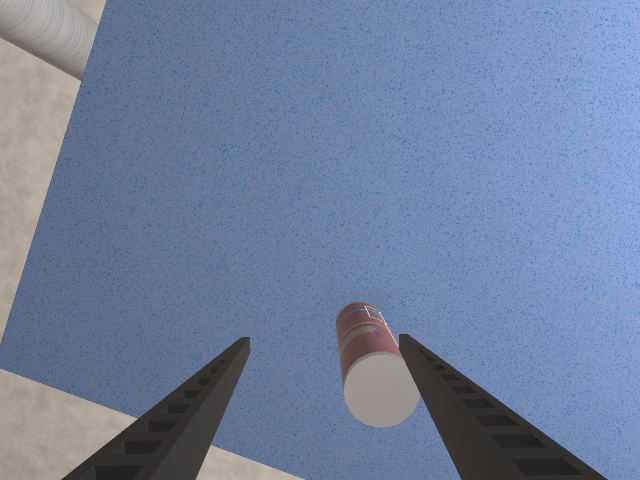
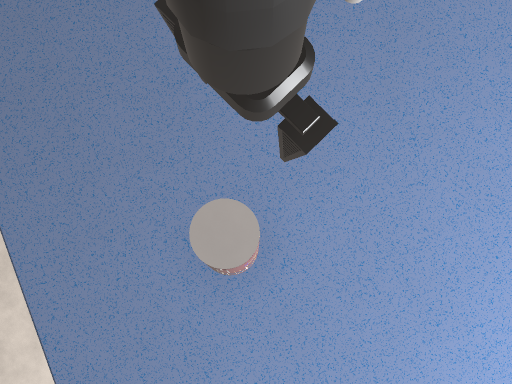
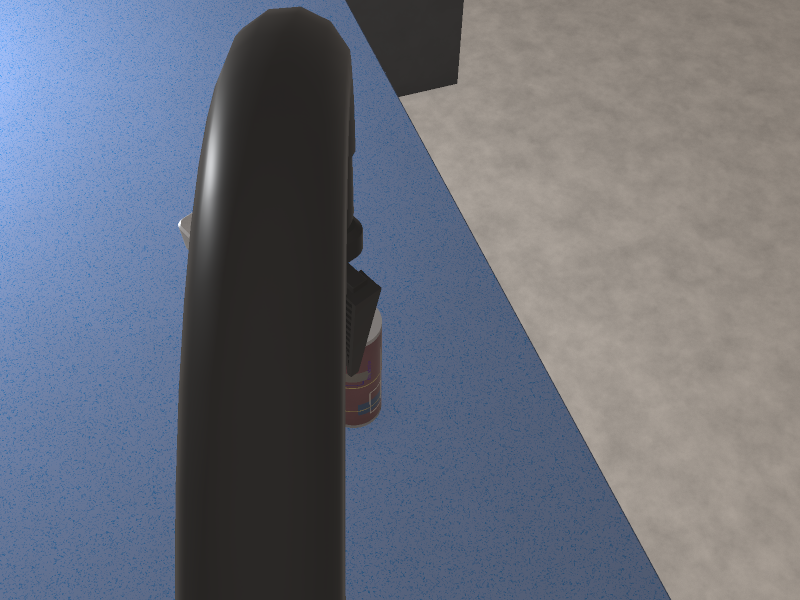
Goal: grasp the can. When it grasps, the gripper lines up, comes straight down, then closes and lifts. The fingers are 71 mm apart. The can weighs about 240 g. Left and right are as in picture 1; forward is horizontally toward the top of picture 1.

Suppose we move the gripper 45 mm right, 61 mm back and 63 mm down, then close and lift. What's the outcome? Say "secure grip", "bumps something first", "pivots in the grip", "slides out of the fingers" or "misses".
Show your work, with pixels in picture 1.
Open fingertips: (336, 394) and (440, 392)
Their height above the table: 138 mm
Way in: clear.
Between the pads: nothing. They close 4 mm short of it.
Answer: misses
